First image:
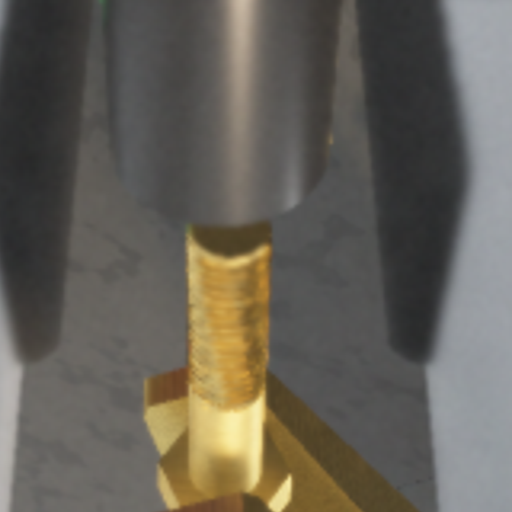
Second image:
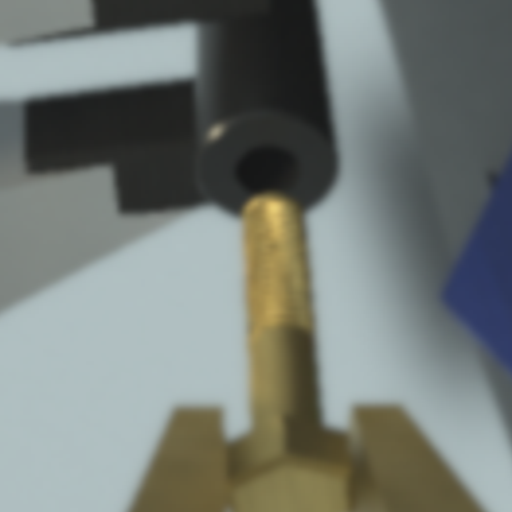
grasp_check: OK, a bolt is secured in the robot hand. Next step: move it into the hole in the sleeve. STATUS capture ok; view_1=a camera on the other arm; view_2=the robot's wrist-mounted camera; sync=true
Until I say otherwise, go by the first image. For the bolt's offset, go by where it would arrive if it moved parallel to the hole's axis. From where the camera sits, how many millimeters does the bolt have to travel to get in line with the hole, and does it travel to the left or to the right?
0.7 mm, to the left
